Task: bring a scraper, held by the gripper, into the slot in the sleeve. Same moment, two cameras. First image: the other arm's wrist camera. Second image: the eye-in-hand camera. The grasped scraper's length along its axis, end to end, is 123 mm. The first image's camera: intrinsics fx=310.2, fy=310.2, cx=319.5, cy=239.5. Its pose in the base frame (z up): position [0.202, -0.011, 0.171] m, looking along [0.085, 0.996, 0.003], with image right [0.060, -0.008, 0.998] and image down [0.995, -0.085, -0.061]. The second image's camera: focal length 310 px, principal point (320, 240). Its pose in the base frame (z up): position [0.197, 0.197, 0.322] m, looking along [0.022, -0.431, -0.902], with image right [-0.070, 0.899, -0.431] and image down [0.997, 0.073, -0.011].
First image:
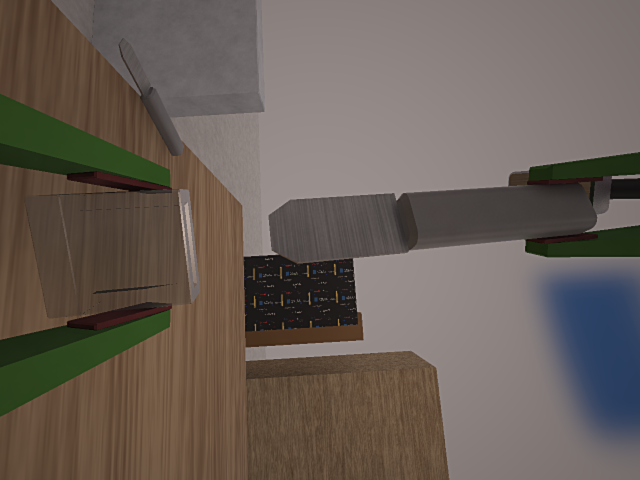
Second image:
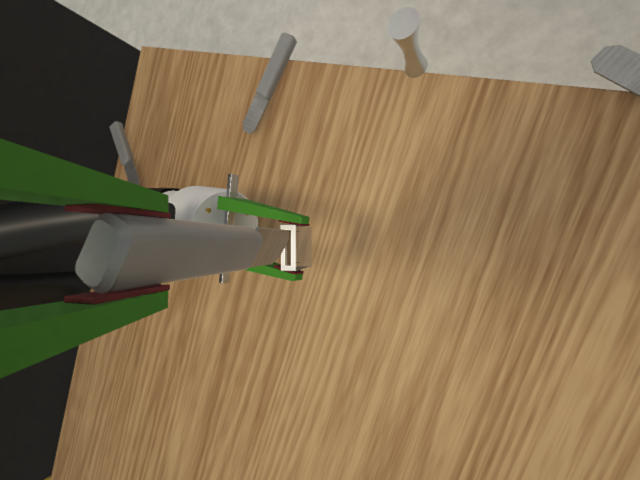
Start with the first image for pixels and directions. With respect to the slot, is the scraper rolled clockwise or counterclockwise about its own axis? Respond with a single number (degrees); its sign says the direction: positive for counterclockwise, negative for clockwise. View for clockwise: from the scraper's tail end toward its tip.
-30
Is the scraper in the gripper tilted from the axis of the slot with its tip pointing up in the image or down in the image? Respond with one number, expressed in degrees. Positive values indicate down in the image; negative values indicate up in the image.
1
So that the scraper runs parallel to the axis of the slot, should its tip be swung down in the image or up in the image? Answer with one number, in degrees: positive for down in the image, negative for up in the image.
-1
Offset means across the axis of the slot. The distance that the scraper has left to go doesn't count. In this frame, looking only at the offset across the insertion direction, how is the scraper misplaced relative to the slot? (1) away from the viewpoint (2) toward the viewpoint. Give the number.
1
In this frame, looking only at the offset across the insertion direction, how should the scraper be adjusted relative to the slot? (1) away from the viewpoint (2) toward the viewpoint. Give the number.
2
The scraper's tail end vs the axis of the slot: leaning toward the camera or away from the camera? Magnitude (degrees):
0 degrees
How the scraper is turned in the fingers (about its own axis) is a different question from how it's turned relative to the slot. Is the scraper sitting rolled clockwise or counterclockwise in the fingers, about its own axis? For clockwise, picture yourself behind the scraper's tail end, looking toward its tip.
Clockwise
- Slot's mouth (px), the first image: (190, 244)
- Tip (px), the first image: (269, 232)
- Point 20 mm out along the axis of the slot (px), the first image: (258, 240)
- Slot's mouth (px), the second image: (288, 247)
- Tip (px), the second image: (284, 247)
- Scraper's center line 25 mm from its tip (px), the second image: (267, 247)
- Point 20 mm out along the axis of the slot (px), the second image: (276, 248)
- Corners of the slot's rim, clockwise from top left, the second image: (286, 231), (289, 231), (289, 264), (286, 264)
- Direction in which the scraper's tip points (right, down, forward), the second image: [0.27, 0.01, 0.96]
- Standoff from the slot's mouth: 24 mm
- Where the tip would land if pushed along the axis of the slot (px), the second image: (297, 246)
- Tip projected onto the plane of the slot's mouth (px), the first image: (195, 237)
